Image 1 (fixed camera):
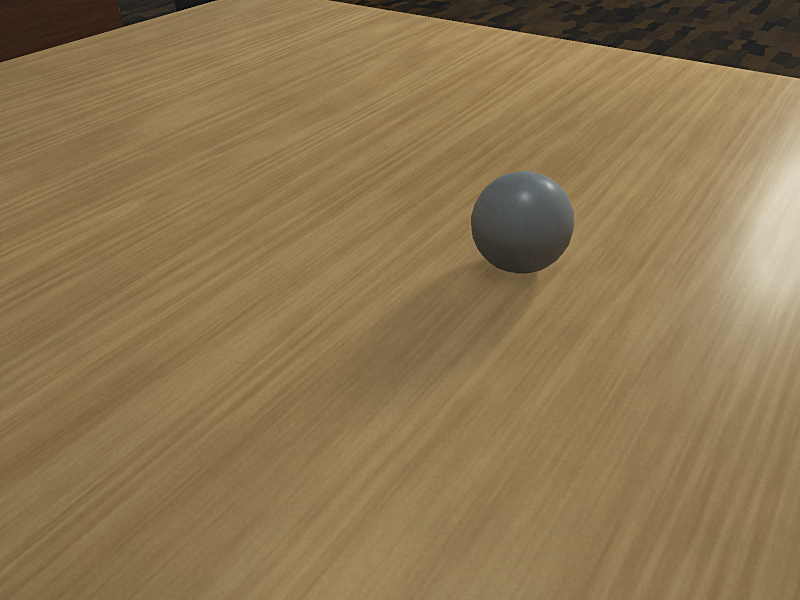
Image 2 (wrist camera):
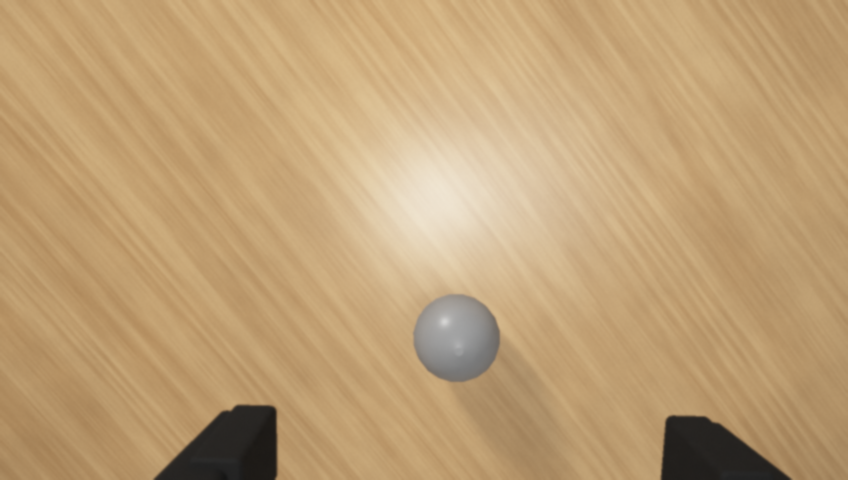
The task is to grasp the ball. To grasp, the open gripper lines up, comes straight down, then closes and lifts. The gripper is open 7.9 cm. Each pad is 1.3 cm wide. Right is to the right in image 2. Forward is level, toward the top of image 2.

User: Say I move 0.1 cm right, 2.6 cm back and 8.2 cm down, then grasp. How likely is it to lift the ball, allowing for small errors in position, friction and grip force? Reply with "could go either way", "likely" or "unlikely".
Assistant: unlikely

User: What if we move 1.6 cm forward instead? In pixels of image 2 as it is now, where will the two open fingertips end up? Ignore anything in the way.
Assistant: (275, 368) and (666, 377)

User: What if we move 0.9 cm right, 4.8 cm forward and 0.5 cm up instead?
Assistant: (310, 210) and (737, 220)

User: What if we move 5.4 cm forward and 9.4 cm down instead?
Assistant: (343, 175) and (559, 180)

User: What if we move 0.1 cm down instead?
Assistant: (279, 438) and (658, 447)

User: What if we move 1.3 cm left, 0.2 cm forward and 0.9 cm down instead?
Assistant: (229, 413) and (584, 421)
